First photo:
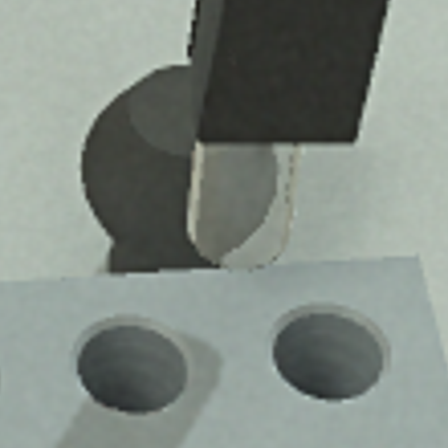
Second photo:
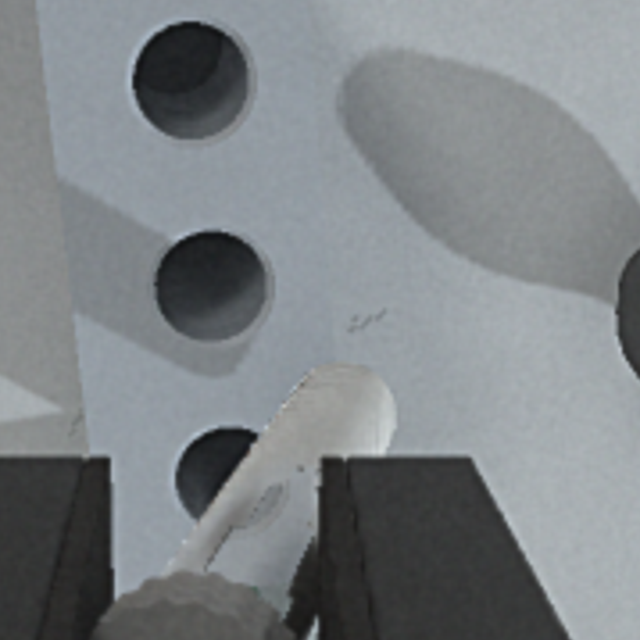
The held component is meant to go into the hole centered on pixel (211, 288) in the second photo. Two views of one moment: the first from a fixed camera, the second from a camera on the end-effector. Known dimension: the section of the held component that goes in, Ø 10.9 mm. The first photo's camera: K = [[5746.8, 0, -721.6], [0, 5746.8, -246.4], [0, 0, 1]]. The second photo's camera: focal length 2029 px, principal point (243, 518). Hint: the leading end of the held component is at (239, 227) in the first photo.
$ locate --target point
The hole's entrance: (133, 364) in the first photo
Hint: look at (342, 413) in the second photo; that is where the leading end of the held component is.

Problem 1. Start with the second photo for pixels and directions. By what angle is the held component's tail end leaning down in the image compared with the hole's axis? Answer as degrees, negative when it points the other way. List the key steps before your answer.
Tip at (342, 413)
50 mm back along its center line: (272, 540)
If it were straight, that would be at (424, 586)
The difference has a component of 43.6 px up in the image
At about 12.32 px/mm, that's 43.6 / 12.32 = 3.5 mm
Its tail end leans asin(3.5 / 50) = 4° that way, so its tip points down in the image
Final answer: -4
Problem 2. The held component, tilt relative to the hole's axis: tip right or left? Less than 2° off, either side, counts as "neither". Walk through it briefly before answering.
Tip at (342, 413)
50 mm back along its center line: (272, 540)
If it were straight, that would be at (424, 586)
The difference has a component of 150.5 px left
At about 12.99 px/mm, that's 150.5 / 12.99 = 11.6 mm
Its tail end leans asin(11.6 / 50) = 13° that way, so its tip points right
Final answer: Right
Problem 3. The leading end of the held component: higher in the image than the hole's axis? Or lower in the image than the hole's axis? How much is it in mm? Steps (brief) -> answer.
Tip at (342, 413), hole at (211, 288)
Gap along the axis ≈ 7.1 mm
Pushed straight in, it lands at (334, 395)
Its miss has a component of 109.1 px down in the image
Scale that way ≈ 9.56 px/mm
Offset = 109.1 / 9.56 = 11.4 mm
Final answer: Lower, 11.4 mm
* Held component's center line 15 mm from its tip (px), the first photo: (246, 165)
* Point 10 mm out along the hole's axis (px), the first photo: (142, 305)
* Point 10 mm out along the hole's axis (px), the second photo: (218, 309)
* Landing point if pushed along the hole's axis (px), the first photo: (232, 270)
